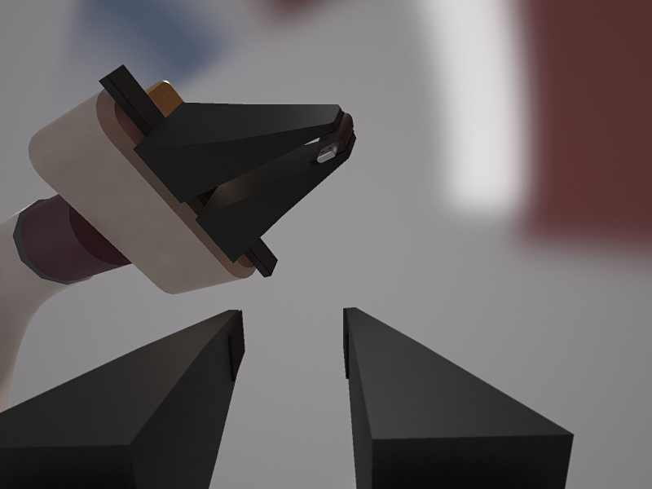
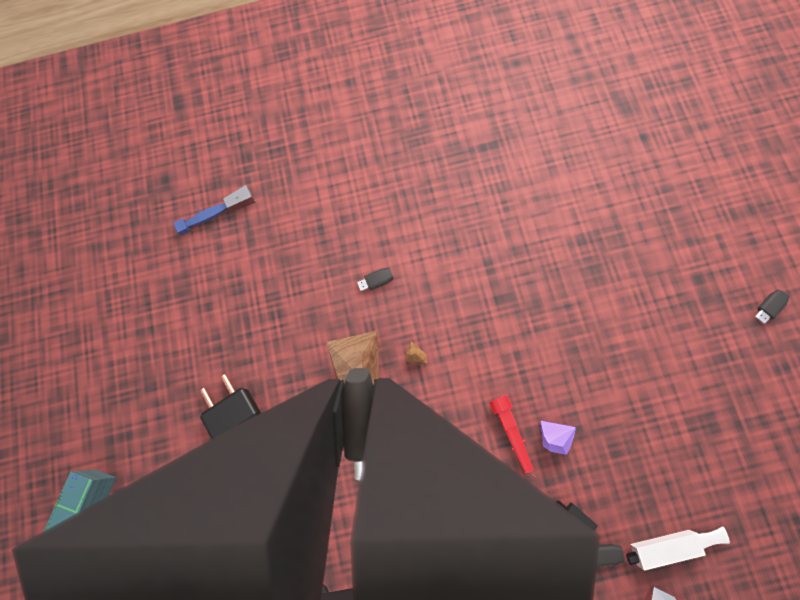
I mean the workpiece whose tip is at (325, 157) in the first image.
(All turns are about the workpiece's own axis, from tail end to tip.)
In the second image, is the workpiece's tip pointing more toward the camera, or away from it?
Away
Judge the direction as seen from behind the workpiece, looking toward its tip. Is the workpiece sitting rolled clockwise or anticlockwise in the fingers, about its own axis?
Clockwise
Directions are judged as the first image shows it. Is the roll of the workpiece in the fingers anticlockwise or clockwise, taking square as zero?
Anticlockwise
